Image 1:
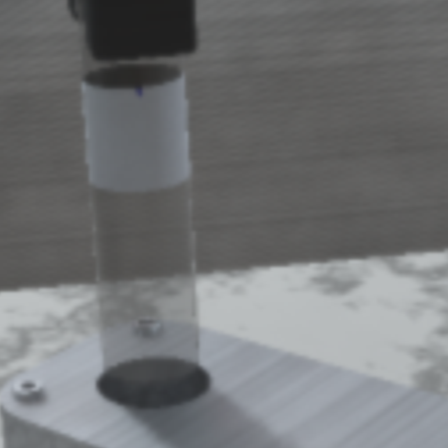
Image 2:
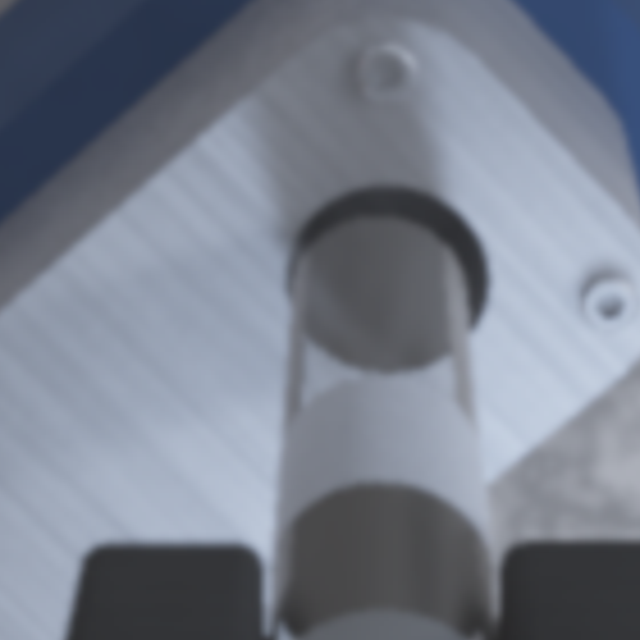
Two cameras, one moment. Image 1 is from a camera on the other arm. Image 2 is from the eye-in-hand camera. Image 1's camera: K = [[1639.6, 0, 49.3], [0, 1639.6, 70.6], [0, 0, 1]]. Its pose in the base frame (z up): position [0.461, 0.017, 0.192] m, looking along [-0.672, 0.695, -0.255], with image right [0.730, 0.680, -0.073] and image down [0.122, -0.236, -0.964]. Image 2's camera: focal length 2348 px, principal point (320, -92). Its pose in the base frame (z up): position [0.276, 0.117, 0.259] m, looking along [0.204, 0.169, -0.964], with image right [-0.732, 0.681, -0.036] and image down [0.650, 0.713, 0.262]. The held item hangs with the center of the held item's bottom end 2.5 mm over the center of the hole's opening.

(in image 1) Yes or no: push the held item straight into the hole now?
Yes. It's lined up and straight, so slide it straight in.
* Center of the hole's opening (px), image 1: (153, 382)
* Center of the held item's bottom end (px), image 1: (151, 367)
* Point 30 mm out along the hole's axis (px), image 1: (140, 172)
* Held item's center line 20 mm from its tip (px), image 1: (142, 227)
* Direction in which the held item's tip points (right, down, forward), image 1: [0.07, 0.97, 0.24]
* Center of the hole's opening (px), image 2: (387, 280)
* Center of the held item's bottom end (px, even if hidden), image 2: (378, 291)
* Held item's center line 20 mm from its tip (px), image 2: (380, 416)
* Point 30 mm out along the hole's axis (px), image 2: (384, 474)
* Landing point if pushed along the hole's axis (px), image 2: (378, 278)
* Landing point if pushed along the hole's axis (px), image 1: (152, 384)
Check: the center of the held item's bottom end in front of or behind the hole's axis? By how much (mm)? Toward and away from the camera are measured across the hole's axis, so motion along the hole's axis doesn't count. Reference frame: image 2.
0.2 mm in front
